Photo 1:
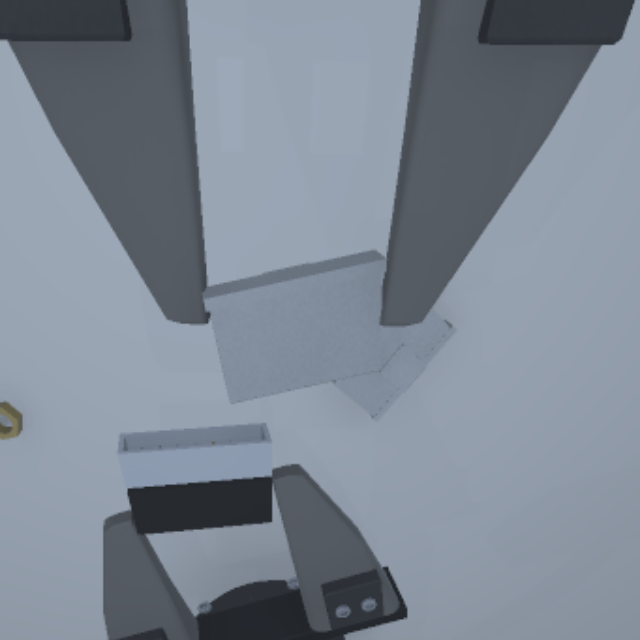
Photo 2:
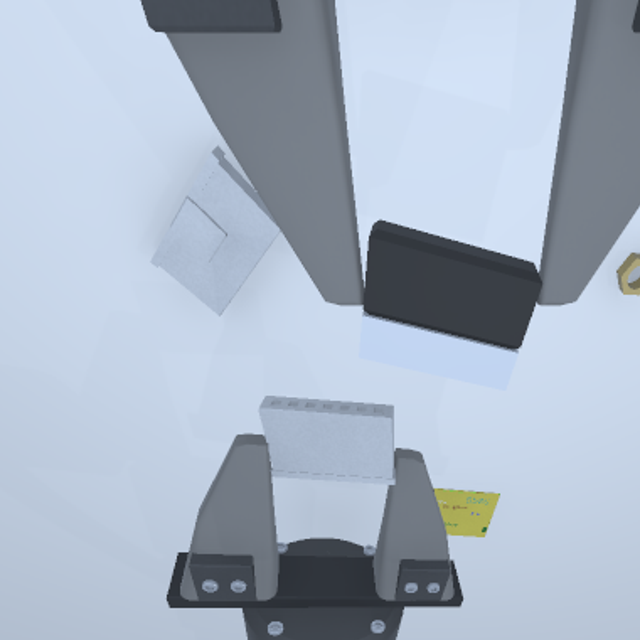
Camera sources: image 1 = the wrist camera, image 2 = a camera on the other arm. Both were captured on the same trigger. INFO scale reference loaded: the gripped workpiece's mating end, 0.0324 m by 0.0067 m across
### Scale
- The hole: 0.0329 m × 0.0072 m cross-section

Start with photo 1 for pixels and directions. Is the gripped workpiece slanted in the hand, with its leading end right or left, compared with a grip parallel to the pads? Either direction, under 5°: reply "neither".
right

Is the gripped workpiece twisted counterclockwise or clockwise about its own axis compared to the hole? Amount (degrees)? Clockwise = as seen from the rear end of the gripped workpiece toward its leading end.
1° counterclockwise

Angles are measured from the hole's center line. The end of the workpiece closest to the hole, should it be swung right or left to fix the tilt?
It should be swung left.

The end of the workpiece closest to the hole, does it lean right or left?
It leans right.

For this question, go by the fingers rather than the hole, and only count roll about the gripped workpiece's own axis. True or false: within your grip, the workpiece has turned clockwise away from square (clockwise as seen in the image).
False

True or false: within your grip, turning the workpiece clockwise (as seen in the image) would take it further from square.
False

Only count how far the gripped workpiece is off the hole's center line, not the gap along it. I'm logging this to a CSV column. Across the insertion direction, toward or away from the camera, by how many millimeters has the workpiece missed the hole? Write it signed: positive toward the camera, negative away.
2.4

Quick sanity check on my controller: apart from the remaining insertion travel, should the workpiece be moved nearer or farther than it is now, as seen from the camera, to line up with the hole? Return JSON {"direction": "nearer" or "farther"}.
{"direction": "farther"}

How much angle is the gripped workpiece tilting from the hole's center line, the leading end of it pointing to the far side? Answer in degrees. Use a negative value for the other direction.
+1
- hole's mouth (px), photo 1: (195, 437)
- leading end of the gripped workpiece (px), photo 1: (302, 381)
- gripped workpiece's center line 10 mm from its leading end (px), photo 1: (297, 331)
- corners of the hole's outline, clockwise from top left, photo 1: (124, 435), (261, 425), (266, 440), (123, 451)
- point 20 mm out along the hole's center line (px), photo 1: (183, 346)
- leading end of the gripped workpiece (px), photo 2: (327, 406)
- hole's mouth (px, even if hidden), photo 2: (434, 365)
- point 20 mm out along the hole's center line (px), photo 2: (419, 437)
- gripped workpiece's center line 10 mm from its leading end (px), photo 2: (332, 442)
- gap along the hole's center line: 13.4 mm
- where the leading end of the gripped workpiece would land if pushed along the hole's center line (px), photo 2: (329, 351)
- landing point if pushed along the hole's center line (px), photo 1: (299, 440)

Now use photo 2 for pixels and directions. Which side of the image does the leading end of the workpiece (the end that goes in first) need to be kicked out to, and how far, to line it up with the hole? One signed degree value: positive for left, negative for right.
-8°
